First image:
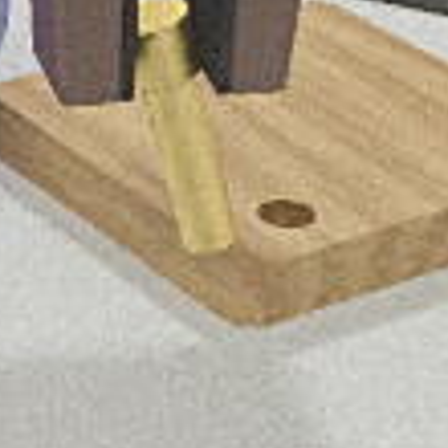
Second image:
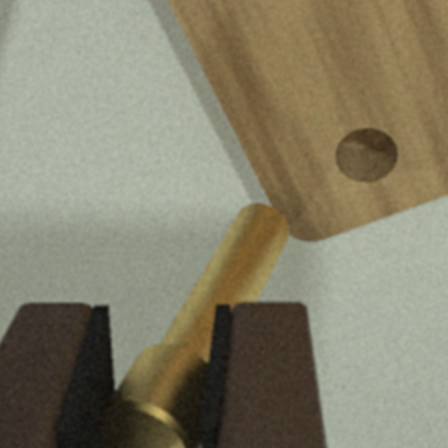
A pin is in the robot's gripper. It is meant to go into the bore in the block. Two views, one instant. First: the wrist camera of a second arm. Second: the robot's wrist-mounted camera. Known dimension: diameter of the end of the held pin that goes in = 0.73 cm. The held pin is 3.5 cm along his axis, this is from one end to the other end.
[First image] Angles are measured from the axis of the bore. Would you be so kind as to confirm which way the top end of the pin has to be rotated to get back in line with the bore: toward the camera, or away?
Away

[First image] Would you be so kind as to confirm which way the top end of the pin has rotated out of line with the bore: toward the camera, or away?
Toward

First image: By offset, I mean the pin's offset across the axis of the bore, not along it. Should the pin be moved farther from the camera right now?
Yes

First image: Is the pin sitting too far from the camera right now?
No

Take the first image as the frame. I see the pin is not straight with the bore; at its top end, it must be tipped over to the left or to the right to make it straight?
It must be tipped to the right.

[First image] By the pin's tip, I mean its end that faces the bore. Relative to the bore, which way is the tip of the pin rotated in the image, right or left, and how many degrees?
Right, 16 degrees

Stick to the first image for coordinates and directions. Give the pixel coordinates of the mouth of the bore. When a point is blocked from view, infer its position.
[286, 214]

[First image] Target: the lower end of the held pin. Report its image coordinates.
[210, 239]

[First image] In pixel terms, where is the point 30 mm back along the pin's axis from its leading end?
[160, 49]

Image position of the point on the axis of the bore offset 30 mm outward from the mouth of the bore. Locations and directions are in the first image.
[309, 14]

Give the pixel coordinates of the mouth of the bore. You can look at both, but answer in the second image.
[366, 155]

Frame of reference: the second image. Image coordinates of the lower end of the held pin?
[263, 226]

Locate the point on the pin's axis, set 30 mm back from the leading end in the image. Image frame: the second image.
[165, 404]

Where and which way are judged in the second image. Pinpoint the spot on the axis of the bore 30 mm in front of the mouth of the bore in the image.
[391, 319]

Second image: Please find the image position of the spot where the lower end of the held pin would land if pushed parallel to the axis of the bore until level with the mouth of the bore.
[263, 216]

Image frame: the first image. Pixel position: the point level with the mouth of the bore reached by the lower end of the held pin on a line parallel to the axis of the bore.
[209, 252]
